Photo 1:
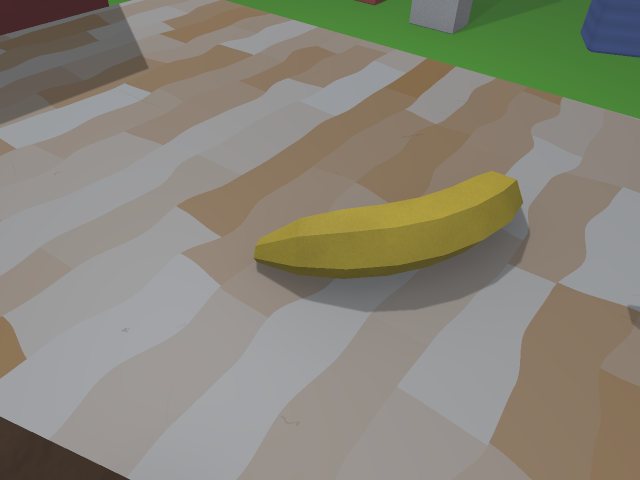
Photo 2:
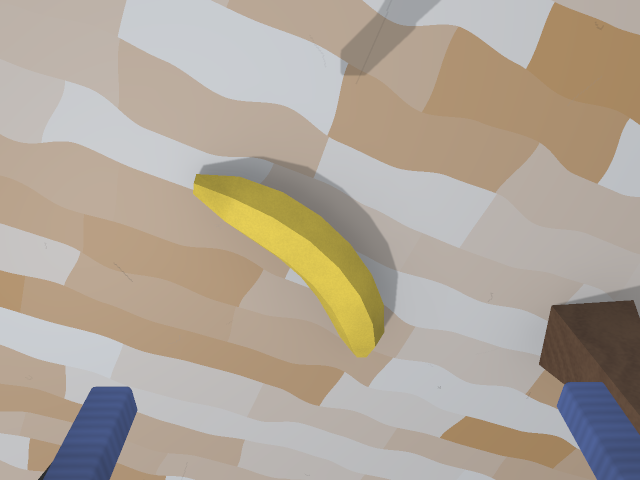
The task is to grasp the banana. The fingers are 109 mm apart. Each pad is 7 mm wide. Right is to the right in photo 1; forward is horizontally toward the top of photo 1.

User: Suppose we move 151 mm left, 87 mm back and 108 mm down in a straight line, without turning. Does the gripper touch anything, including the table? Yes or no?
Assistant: Yes
